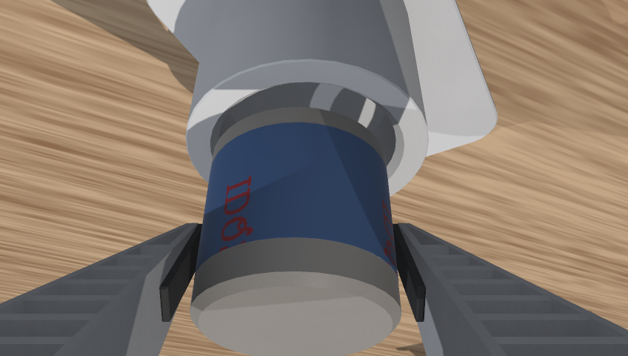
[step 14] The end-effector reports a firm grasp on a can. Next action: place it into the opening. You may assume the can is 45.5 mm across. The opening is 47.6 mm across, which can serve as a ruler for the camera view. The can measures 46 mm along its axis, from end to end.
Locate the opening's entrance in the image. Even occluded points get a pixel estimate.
(307, 153)
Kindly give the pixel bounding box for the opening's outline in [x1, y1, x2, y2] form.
[218, 88, 396, 203]
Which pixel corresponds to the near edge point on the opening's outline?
(308, 88)
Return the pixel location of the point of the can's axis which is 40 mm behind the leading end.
(296, 303)
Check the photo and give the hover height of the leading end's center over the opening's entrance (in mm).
2 mm
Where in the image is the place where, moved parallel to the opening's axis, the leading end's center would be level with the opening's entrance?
(299, 155)
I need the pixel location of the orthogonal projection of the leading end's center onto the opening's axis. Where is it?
(307, 160)
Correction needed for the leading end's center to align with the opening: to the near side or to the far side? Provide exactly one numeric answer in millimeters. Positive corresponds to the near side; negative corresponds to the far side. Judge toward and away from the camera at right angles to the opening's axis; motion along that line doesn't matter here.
1
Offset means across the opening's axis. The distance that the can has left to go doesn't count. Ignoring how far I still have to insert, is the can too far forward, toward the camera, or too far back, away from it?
It's too far back.
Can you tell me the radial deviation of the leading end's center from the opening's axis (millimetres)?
2 mm
